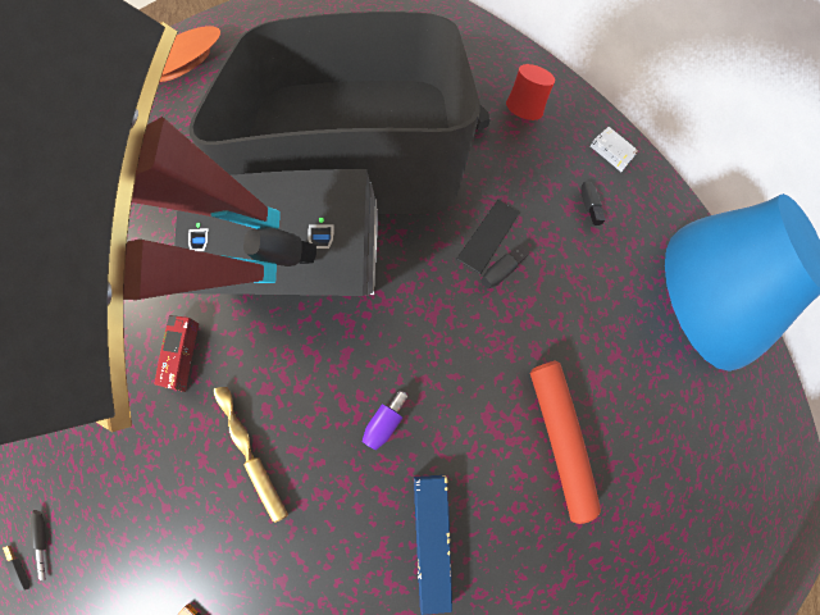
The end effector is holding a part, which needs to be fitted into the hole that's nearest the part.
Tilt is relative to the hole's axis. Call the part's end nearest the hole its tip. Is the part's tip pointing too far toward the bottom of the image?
Yes
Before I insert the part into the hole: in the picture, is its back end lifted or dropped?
Lifted
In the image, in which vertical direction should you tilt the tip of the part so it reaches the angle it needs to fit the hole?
Up
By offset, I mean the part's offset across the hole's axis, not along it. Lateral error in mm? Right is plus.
-4.6 mm
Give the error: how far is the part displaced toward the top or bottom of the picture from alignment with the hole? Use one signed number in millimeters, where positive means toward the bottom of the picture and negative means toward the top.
+7.3 mm
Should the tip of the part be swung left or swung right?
It should be swung left.
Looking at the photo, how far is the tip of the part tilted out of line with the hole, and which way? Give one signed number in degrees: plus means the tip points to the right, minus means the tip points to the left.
18.1°
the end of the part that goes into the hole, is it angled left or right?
right
